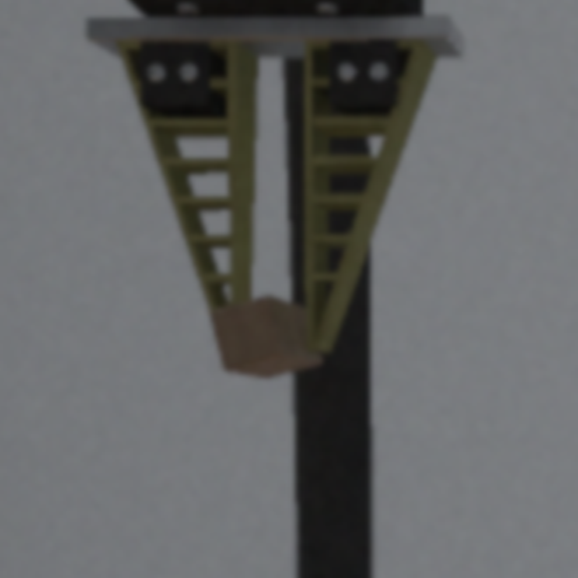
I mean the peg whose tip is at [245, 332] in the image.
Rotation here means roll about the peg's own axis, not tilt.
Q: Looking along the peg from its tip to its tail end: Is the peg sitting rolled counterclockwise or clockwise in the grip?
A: Counterclockwise

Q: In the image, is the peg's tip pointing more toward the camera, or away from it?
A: Toward

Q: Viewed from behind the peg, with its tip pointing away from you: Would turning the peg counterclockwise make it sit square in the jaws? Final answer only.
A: Yes
